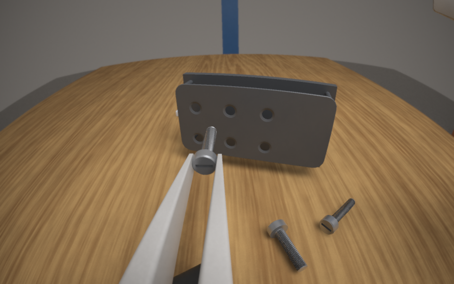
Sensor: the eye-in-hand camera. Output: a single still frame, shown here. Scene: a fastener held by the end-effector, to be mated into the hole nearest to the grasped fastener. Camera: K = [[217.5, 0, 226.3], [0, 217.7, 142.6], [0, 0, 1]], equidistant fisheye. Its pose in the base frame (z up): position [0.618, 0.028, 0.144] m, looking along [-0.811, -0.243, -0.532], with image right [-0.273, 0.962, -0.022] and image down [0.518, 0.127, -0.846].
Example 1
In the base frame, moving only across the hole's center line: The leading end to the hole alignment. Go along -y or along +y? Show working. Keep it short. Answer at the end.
Move right ≈ 3.5 mm, along [0.00, 1.00, -0.02]
Move toward the bottom of the picture ≈ 0.1 mm, along [0.00, -0.02, -1.00]
y: 3.5 × 1.0 + 0.1 × -0.02 = 3.5 mm
Final answer: +y

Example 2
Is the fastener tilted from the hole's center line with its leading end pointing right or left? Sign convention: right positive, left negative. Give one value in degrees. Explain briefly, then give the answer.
Leading end at (211, 130)
30 mm back along its center line: (206, 154)
If it were straight, that would be at (195, 153)
The difference has a component of 10.4 px right
At about 1.49 px/mm, that's 10.4 / 1.49 = 7.0 mm
Its tail end leans asin(7.0 / 30) = 13° that way, so its leading end points left
Final answer: -13

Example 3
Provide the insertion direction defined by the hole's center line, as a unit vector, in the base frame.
[-1.00, 0.00, 0.00]

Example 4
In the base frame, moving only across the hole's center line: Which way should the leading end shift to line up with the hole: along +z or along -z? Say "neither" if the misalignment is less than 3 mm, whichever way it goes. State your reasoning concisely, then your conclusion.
Move right ≈ 3.5 mm, along [0.00, 1.00, -0.02]
Move toward the bottom of the picture ≈ 0.1 mm, along [0.00, -0.02, -1.00]
z: 3.5 × -0.02 + 0.1 × -1.0 = -0.2 mm
Final answer: neither

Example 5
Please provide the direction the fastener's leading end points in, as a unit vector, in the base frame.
[-0.97, -0.23, 0.01]

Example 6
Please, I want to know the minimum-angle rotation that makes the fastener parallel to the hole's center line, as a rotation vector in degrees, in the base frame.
[0, -1, -13]

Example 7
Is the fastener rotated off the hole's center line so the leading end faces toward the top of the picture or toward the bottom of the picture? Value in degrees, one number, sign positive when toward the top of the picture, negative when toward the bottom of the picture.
+1

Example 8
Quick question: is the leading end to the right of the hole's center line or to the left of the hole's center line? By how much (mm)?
left, 3.5 mm
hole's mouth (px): (229, 111)
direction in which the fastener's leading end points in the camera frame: [0.05, -0.55, 0.84]
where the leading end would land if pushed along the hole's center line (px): (225, 110)
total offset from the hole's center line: 3.5 mm
